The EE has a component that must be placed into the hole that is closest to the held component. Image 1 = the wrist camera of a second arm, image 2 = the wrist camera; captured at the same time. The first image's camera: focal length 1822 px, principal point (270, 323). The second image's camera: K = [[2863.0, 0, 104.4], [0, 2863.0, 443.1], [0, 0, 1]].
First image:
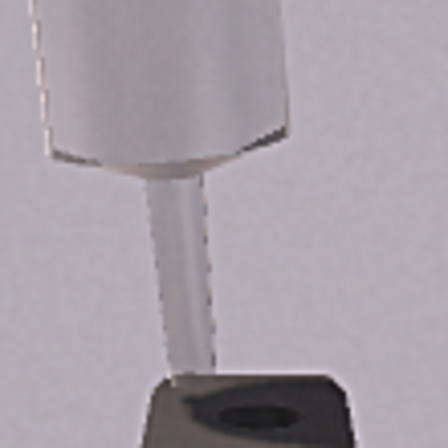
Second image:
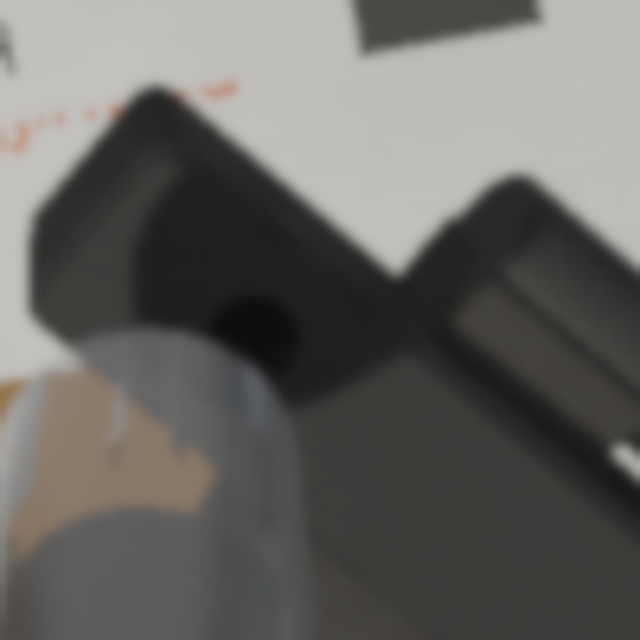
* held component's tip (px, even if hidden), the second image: (150, 360)
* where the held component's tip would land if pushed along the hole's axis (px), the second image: (149, 354)
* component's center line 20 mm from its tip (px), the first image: (172, 168)
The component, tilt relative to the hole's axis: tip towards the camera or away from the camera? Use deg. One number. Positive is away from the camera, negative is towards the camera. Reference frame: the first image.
1
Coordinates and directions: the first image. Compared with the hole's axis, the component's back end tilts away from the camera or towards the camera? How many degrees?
1 deg towards
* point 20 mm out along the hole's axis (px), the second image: (271, 414)
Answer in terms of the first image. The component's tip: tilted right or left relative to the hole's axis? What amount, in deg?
5 deg right
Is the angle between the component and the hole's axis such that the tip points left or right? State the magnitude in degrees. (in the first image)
5 deg right
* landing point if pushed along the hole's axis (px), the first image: (193, 399)
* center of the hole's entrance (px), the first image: (260, 417)
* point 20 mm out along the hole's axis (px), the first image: (262, 196)
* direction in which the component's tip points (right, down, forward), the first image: [0.08, 0.96, 0.25]
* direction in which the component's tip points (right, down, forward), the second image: [0.03, -0.39, 0.92]
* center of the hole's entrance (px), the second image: (253, 340)
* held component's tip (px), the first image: (193, 381)
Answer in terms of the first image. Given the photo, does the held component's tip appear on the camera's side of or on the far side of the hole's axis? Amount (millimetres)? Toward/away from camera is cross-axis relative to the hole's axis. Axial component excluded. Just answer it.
5.7 mm to the far side
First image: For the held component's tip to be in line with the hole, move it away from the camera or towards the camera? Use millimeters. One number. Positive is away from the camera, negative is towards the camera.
-5.7
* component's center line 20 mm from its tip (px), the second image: (147, 459)
